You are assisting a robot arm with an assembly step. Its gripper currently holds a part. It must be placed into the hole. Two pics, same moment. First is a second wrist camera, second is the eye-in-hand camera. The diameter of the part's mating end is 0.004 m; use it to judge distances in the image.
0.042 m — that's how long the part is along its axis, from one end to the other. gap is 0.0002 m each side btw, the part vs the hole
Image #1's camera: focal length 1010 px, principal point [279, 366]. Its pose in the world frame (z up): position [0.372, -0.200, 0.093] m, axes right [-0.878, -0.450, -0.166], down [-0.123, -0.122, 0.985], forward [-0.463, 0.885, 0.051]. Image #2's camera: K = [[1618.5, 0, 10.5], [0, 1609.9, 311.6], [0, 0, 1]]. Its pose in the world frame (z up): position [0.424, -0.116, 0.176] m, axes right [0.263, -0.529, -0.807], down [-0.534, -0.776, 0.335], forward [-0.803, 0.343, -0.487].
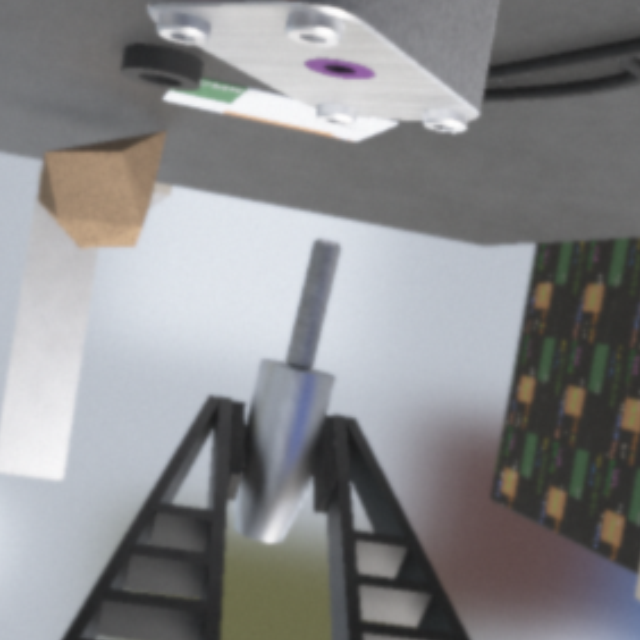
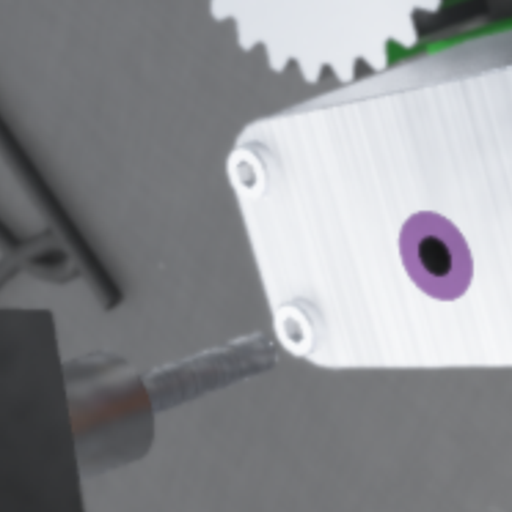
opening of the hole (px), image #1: [339, 69]
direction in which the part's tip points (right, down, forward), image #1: [0.23, -0.97, -0.09]
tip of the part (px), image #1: [328, 240]
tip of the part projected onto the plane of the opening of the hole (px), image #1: [356, 72]
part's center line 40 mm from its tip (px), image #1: [262, 519]
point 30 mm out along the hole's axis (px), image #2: [216, 358]
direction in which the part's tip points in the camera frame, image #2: [0.83, -0.26, 0.50]
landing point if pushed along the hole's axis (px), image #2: [428, 273]
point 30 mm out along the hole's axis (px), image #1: [302, 288]
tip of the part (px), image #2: [266, 350]
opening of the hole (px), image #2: [435, 256]
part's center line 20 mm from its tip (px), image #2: [100, 411]

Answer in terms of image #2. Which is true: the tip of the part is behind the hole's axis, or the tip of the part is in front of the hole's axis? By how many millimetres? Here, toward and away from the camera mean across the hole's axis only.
behind, 2.0 mm

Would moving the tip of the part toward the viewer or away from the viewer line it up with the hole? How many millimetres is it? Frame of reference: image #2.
toward, 2.0 mm

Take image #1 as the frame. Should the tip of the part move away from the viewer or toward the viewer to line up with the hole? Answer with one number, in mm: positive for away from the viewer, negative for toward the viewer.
-0.5
